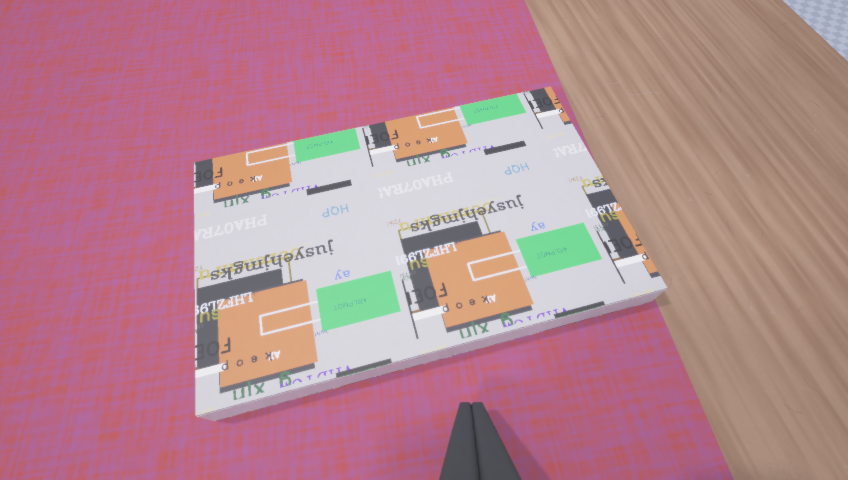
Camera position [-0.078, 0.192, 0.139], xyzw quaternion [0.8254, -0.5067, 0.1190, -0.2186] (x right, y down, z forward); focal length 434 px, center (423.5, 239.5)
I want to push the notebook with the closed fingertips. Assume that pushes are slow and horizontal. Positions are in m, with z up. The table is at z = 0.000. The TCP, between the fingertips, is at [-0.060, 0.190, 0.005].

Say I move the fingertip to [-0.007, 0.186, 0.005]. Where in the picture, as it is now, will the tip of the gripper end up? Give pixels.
[545, 273]

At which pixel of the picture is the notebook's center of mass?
[408, 228]

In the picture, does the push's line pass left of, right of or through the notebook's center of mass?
Right of it

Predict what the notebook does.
It slides, and turns counterclockwise by about 15° (seen from above).
